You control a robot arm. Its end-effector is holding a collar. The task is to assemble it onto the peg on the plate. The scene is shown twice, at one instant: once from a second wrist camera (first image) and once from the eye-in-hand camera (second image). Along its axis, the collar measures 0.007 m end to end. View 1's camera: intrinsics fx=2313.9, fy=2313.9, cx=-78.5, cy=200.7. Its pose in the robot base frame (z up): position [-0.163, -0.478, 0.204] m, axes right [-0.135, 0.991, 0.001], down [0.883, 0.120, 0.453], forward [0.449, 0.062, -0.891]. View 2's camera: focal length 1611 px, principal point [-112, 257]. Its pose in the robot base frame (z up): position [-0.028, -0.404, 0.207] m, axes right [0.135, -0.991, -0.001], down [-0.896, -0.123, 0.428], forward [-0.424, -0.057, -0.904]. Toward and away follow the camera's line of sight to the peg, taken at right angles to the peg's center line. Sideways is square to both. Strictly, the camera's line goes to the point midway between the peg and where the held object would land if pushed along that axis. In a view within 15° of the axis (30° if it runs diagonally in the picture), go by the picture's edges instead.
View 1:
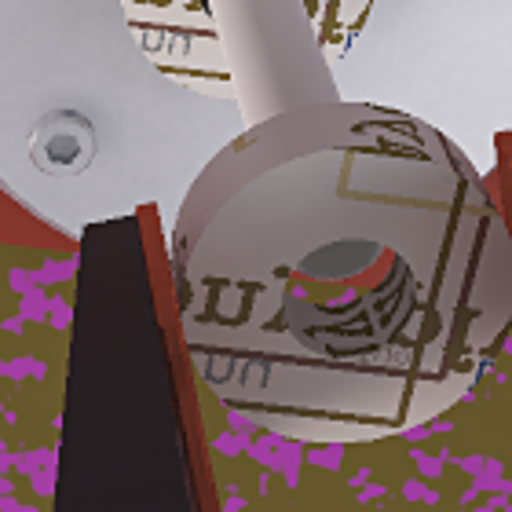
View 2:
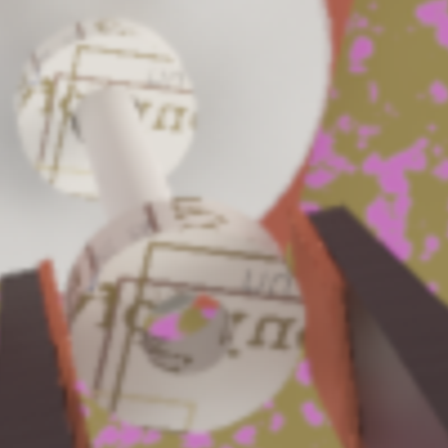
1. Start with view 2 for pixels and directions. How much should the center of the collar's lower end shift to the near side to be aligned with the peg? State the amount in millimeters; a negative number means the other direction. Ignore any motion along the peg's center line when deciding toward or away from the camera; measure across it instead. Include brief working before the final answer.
View 2: leading end at [175, 298], peg at [165, 285]
View 1: leading end at [331, 248], peg at [335, 237]
Let g be the gap along the axis, d the offset away from view 2's camera, and s the offset to the right in view 2
s ≈ 0.5 mm
In view 2 it looks 1.5 mm out along the axis: 0.47 g + 0.88 d = 1.5
In view 1 it looks 0.6 mm out along the axis: 0.49 g - 0.87 d = 0.6
Solving: g = 2.2 mm, d = 0.5 mm
Final answer: 0.5

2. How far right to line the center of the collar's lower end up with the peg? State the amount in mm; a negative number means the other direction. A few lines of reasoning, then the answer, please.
Leading end at [175, 298], peg at [165, 285]
Gap along the axis ≈ 2.2 mm
Pushed straight on, it lands at [171, 288]
Its miss has a component of 5.1 px right
Scale that way ≈ 10.33 px/mm
Offset = 5.1 / 10.33 = 0.5 mm
Final answer: -0.5
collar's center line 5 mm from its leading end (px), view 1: [343, 283]
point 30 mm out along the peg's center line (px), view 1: [420, 484]
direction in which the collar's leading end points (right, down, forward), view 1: [0.00, -0.44, 0.90]
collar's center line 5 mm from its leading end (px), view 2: [183, 323]
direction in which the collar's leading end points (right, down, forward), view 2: [0.00, -0.44, 0.90]
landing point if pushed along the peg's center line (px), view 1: [326, 232]
